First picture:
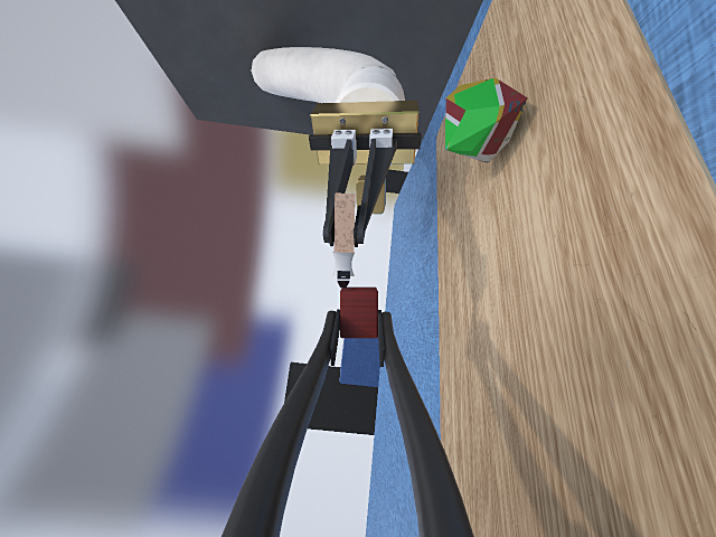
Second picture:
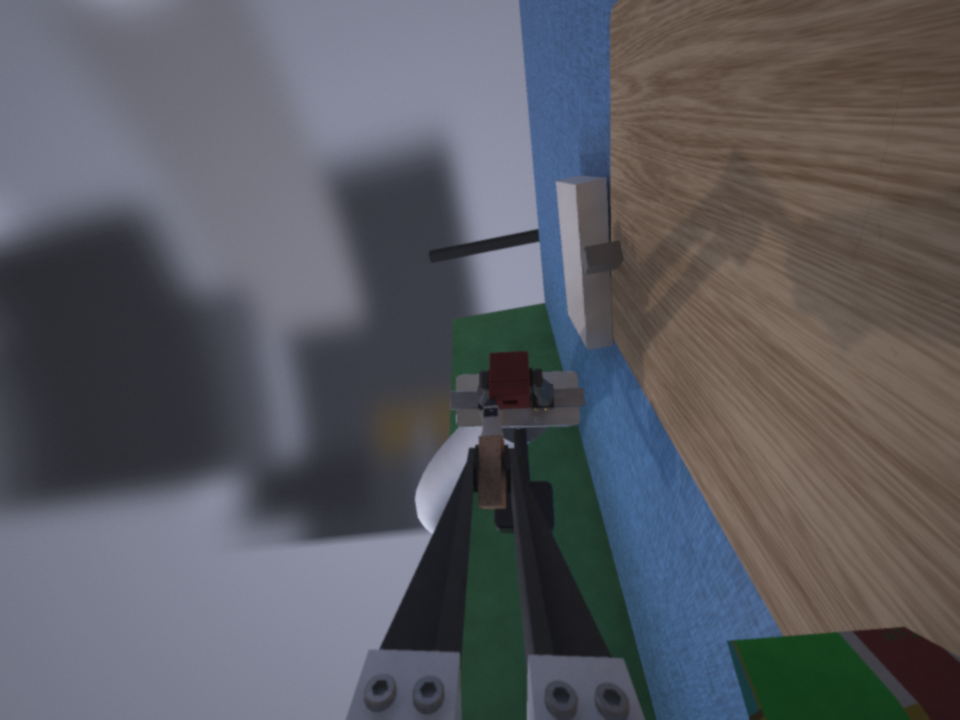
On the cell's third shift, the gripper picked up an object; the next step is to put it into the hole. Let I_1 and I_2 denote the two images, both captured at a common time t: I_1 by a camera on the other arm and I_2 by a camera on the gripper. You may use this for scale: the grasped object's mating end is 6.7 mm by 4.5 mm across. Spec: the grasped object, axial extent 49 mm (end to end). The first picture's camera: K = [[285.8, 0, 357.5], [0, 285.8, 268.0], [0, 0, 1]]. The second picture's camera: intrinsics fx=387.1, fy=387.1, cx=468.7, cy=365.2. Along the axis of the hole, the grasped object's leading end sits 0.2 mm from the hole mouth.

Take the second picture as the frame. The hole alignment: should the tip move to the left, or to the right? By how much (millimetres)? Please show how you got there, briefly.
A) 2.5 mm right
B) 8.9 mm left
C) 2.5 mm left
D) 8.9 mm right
Tip at [491, 399], hole at [510, 402]
Gap along the axis ≈ 0.2 mm
Pushed straight in, it lands at [491, 399]
Its miss has a component of 18.5 px to the left
Scale that way ≈ 2.07 px/mm
Offset = 18.5 / 2.07 = 8.9 mm
Final answer: D
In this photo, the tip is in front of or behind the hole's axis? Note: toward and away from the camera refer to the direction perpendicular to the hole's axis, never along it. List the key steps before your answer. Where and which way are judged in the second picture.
The second picture: tip at [491, 399], hole at [510, 402]
The first picture: tip at [343, 287], hole at [359, 288]
Let g be the gap along the axis, d the offset away from the second picture's camera, and s the offset to the right in the second picture
s ≈ -9.0 mm
In the second picture it looks -1.2 mm out along the axis: 0.92 g + 0.4 d + 0.01 s = -1.2
In the first picture it looks 0.8 mm out along the axis: 0.99 g - 0.14 d - 0.01 s = 0.8
Solving: g = 0.2 mm, d = -3.3 mm
Final answer: in front
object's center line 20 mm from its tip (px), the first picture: [343, 250]
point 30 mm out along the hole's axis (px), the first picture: [359, 231]
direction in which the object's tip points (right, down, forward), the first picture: [-0.02, 0.99, 0.10]
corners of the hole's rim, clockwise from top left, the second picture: [502, 400], [517, 400], [517, 404], [503, 404]
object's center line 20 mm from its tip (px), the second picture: [491, 440]
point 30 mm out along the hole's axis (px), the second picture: [510, 463]
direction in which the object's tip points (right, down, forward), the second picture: [0.02, -0.89, 0.46]
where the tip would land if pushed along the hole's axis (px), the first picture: [343, 287]
